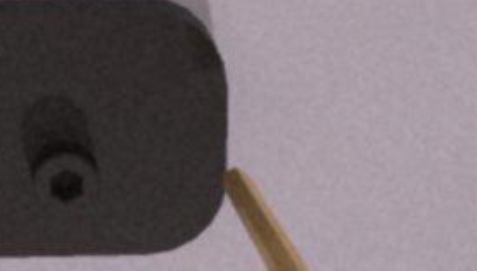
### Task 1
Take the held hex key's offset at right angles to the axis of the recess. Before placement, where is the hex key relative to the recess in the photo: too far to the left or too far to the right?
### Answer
It's too far to the right.
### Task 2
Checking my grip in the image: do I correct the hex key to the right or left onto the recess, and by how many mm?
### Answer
Left, 22 mm
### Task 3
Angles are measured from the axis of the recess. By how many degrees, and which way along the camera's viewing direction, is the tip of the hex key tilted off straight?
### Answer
10.9° away from the camera
